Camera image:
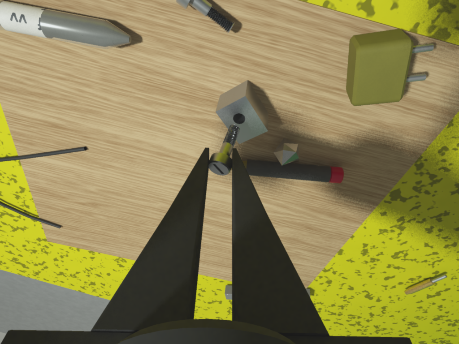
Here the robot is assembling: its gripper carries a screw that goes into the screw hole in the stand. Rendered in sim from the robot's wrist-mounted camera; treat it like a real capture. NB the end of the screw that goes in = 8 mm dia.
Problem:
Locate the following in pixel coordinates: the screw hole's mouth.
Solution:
(239, 118)
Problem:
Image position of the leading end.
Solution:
(234, 128)
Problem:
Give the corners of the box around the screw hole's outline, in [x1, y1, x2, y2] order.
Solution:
[233, 113, 245, 123]
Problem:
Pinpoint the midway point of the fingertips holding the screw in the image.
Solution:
(220, 154)
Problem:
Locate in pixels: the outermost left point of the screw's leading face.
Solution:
(229, 126)
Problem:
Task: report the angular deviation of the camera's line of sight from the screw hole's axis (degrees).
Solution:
32°
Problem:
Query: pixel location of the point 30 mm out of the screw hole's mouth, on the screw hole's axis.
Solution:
(235, 143)
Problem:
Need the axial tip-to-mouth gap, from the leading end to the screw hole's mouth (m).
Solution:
0.009 m
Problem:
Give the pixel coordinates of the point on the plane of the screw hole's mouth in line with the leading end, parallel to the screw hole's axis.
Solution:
(236, 120)
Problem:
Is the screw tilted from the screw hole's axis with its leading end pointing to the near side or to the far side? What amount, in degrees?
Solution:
Near side, 15°
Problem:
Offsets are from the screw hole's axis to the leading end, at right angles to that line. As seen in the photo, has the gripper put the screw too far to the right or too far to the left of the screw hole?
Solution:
It has put it too far to the left.
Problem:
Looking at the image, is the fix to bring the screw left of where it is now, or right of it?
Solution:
The fix is to bring it right.
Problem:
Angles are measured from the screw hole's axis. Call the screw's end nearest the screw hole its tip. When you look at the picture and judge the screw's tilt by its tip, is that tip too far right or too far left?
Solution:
The tip is too far right.
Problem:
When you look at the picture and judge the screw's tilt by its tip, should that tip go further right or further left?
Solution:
The tip should go further left.
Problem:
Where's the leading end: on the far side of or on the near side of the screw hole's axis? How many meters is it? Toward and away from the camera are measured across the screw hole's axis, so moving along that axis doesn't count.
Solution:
Far side, 0.002 m
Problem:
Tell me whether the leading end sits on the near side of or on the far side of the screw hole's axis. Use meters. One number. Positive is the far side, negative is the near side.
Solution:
+0.002
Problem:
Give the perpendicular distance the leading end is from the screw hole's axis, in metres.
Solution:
0.003 m
